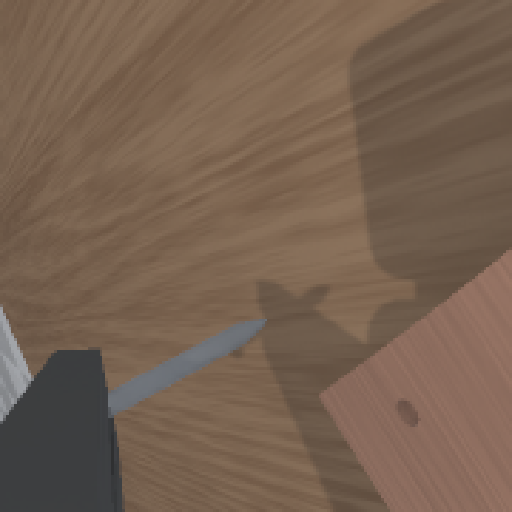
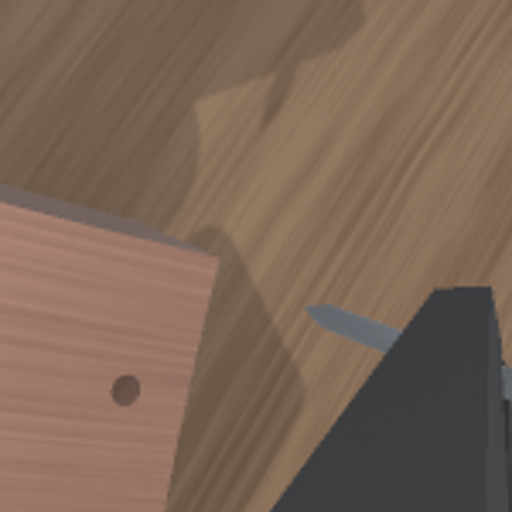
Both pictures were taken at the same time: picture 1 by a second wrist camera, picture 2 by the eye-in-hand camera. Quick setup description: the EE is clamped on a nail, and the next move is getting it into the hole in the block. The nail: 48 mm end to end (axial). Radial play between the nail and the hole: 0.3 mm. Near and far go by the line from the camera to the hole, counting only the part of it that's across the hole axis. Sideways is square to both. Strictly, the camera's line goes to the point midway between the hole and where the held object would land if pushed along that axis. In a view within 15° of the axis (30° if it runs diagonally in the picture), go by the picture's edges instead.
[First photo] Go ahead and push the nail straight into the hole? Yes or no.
No. Move the nail 18 mm down in the image and 13 mm closer to the camera. Then slide it straight in.
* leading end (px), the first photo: (267, 319)
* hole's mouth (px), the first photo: (407, 413)
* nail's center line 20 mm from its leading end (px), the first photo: (126, 395)
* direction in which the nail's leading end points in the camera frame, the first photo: [0.82, -0.39, 0.41]
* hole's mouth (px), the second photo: (126, 390)
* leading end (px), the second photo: (305, 308)
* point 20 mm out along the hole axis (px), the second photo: (230, 469)
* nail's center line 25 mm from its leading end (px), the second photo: (469, 369)
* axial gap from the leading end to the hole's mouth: 2 mm
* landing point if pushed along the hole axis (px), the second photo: (295, 303)
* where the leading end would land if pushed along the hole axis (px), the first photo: (279, 312)
